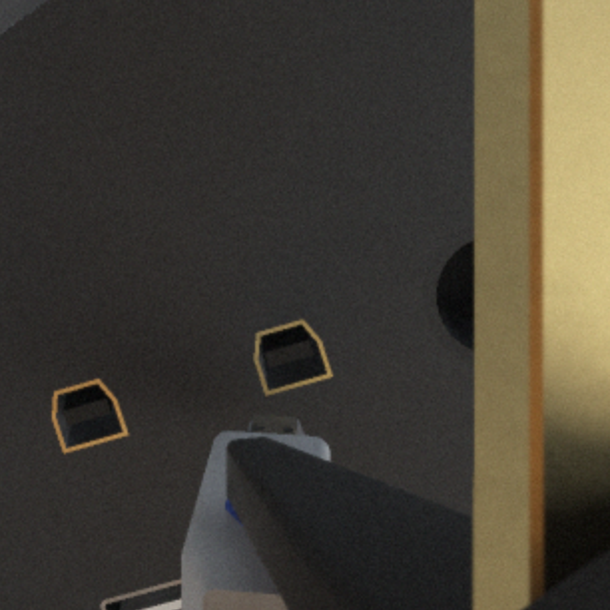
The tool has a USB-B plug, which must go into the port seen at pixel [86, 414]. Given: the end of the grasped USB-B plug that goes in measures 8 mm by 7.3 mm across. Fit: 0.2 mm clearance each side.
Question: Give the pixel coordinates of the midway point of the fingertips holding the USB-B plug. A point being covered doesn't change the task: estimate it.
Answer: (245, 560)
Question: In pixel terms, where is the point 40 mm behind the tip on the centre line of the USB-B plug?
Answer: (257, 576)
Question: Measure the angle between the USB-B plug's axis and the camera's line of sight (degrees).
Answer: 18°
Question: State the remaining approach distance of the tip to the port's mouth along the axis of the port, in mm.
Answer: 10.3 mm
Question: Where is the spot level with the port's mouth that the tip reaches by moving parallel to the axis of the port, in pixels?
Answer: (270, 411)
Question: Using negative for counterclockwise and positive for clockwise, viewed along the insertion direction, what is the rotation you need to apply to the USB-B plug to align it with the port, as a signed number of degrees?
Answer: -18°
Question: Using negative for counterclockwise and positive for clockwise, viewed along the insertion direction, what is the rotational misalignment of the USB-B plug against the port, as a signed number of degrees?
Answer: +18°
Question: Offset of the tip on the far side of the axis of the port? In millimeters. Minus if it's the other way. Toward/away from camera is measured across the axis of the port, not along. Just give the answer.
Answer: -1.7
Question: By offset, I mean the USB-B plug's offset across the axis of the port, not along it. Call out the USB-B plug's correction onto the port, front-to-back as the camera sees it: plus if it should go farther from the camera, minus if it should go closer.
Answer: +1.7 mm
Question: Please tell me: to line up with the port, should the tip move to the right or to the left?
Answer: Left
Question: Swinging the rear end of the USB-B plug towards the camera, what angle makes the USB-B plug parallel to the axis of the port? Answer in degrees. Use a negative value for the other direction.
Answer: -6
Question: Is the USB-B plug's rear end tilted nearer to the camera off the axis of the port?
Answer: Yes
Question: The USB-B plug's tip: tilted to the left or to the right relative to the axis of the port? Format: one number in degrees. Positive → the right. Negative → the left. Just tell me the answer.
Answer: 6
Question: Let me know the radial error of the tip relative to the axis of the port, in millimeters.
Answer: 25.2 mm
